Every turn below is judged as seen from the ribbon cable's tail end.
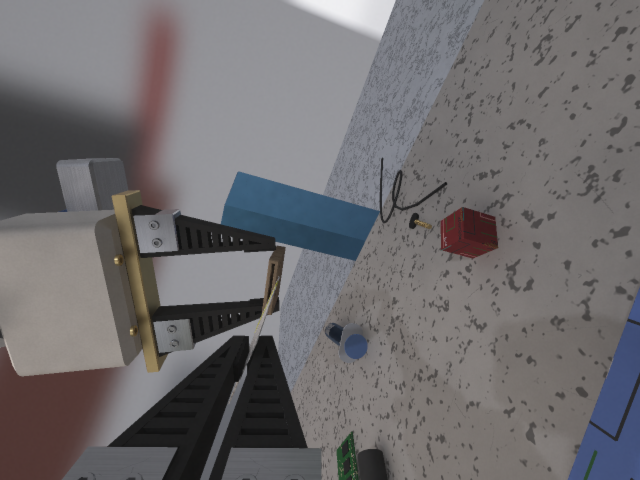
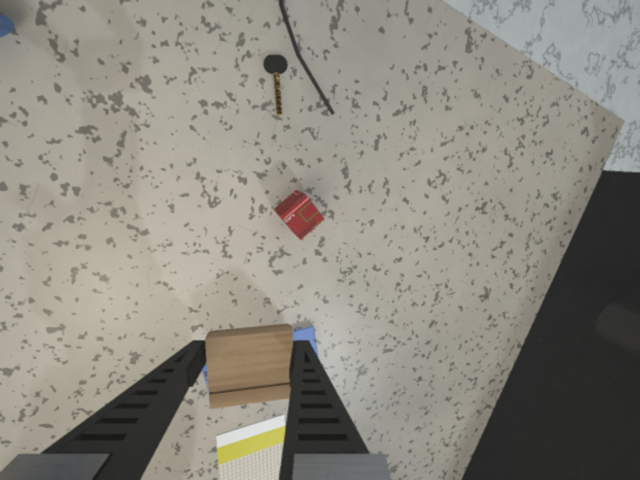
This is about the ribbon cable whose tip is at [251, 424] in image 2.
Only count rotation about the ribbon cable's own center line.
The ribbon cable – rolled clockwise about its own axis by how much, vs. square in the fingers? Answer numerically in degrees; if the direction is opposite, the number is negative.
24
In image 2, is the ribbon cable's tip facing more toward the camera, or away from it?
toward
